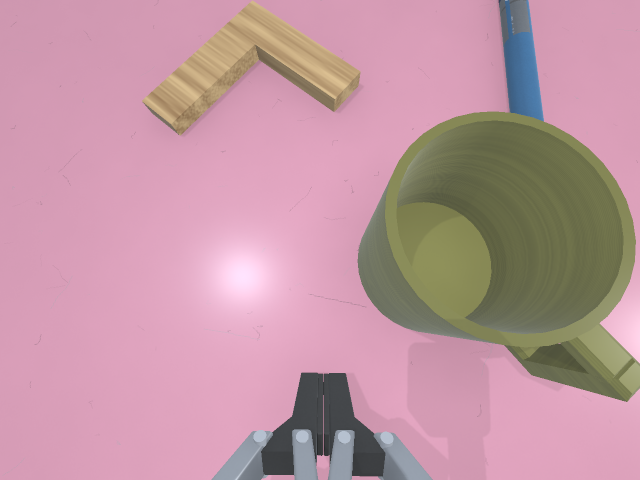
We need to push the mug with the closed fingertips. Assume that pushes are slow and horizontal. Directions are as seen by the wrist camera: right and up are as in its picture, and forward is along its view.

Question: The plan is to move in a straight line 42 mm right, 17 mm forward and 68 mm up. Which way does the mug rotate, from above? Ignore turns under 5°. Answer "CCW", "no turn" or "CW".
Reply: CW

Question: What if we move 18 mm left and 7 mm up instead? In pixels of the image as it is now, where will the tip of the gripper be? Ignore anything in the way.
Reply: [285, 368]

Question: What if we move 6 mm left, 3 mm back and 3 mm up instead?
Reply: [309, 379]

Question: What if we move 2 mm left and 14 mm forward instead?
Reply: [318, 370]

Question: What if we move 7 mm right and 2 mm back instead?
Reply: [338, 385]

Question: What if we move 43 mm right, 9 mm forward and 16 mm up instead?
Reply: [410, 341]

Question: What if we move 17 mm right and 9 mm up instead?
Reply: [360, 363]
